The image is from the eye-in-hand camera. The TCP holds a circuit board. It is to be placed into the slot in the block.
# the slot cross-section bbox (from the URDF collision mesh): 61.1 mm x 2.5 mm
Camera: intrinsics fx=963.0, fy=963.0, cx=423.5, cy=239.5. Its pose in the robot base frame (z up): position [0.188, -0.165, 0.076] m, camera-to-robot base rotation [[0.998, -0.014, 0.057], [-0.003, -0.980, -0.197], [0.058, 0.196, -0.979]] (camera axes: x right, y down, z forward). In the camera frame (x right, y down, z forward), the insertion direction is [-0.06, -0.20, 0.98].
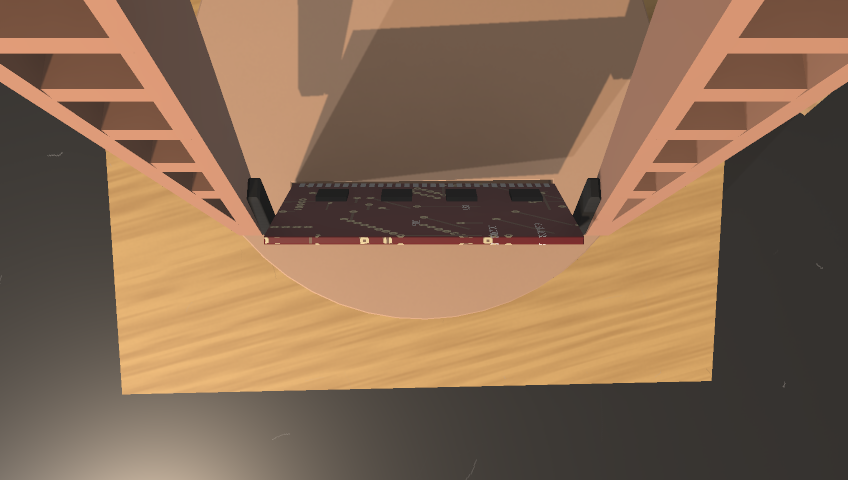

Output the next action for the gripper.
Swing the circuit board's back end 3 degrees to the right and 5 degrees toward the top of the picture, pivoting on its leading end. Then push it straight in.
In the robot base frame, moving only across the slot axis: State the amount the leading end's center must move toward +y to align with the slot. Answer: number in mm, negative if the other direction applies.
-0.3
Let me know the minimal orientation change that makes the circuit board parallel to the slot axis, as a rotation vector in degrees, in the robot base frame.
[-5, 3, 0]
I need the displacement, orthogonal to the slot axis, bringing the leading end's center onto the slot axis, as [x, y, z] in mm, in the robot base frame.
[0.0, -0.3, 0.0]
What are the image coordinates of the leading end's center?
(424, 186)
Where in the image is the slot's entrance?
(423, 186)
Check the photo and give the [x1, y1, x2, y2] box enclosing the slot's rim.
[292, 179, 552, 193]
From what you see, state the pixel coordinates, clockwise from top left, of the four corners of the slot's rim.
(292, 182), (552, 179), (552, 190), (292, 193)
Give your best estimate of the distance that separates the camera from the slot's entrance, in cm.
22.5 cm
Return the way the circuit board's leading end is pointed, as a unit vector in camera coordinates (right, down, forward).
[0.00, -0.29, 0.96]
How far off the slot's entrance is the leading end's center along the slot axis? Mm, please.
Unclear from nearly end-on: about 0 to 8 mm. A side view would help.
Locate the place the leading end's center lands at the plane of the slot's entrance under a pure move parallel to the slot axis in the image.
(423, 185)
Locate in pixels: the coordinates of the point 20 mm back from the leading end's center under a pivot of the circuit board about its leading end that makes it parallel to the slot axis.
(429, 199)
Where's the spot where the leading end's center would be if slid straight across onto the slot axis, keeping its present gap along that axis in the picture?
(423, 187)
